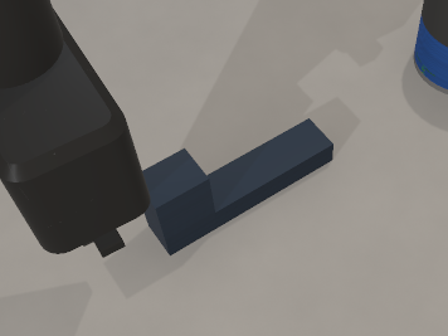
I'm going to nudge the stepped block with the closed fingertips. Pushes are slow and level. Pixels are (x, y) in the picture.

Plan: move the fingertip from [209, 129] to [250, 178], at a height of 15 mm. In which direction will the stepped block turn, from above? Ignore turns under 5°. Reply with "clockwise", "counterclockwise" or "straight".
clockwise
